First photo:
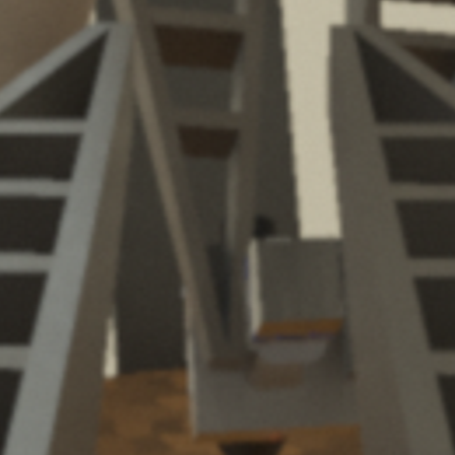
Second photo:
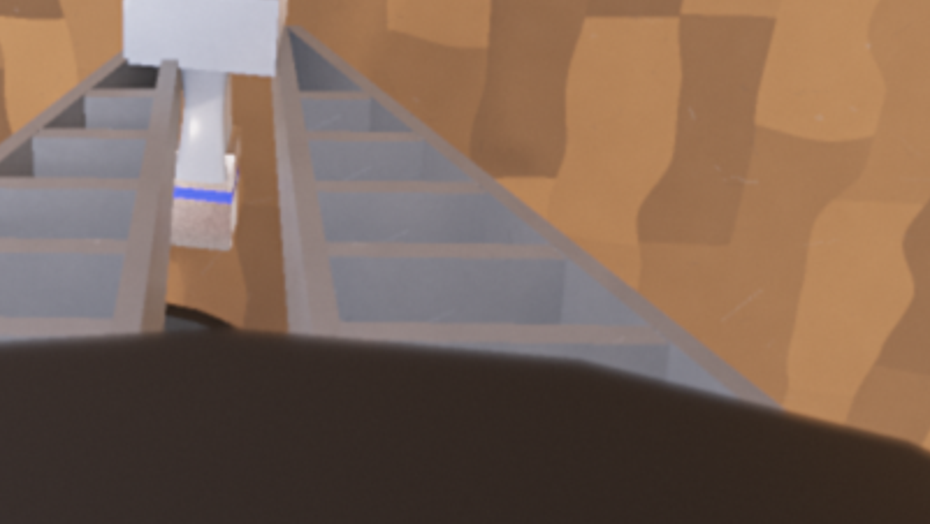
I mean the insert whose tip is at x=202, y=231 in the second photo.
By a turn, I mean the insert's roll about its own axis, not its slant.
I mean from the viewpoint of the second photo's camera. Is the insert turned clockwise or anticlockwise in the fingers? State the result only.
clockwise
